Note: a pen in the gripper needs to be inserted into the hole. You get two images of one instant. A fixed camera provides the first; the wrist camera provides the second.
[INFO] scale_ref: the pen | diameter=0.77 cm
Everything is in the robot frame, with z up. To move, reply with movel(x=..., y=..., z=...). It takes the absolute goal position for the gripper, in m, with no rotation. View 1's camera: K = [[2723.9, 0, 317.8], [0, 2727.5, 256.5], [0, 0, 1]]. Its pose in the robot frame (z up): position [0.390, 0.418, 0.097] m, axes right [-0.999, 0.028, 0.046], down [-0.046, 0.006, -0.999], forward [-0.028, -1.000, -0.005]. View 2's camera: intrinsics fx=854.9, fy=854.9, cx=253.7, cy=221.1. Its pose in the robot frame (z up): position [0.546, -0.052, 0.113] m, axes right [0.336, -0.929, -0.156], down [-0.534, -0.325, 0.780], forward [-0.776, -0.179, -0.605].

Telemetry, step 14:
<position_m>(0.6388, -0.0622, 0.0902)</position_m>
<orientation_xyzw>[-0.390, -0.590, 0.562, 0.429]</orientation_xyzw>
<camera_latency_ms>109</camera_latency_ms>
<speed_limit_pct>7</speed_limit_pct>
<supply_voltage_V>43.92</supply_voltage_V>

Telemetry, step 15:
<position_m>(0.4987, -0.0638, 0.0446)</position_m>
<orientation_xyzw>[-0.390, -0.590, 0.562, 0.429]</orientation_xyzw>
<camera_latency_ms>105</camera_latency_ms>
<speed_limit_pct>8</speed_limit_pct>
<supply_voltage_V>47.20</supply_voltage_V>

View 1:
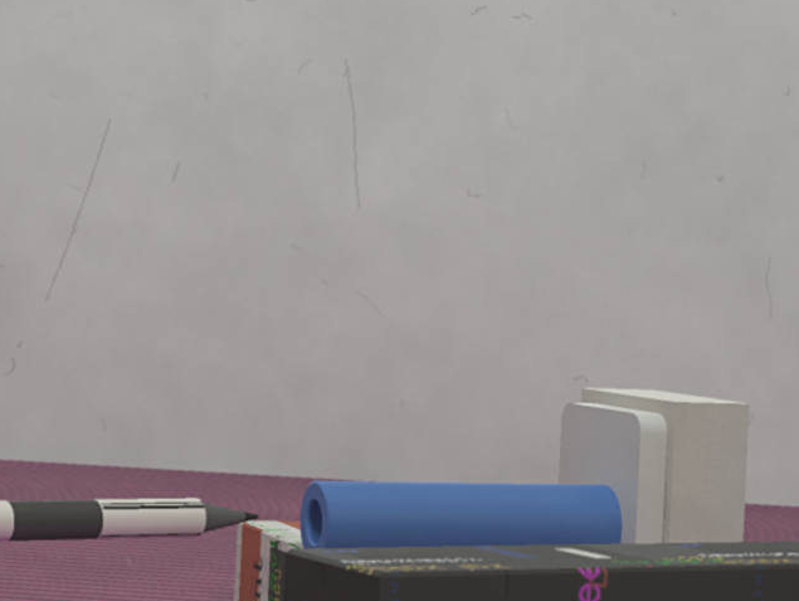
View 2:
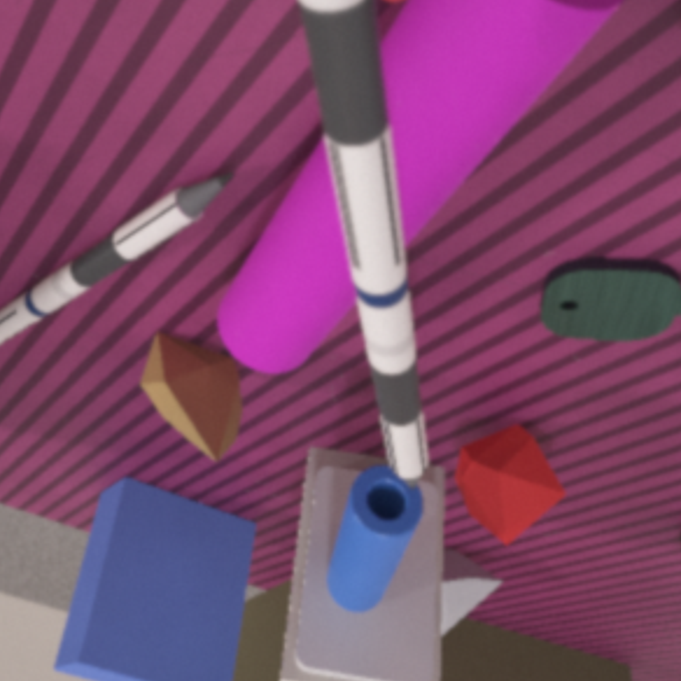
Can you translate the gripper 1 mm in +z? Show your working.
Now at (0.4987, -0.0638, 0.0446)
Move by (0.0000, 0.0000, 0.0010)
x: 0.4987 + 0.0000 = 0.4987
y: -0.0638 + 0.0000 = -0.0638
z: 0.0446 + 0.0010 = 0.0456
So: movel(x=0.4987, y=-0.0638, z=0.0456)
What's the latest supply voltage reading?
47.20 V
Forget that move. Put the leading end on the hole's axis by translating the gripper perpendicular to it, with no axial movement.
movel(x=0.4973, y=-0.0598, z=0.0440)
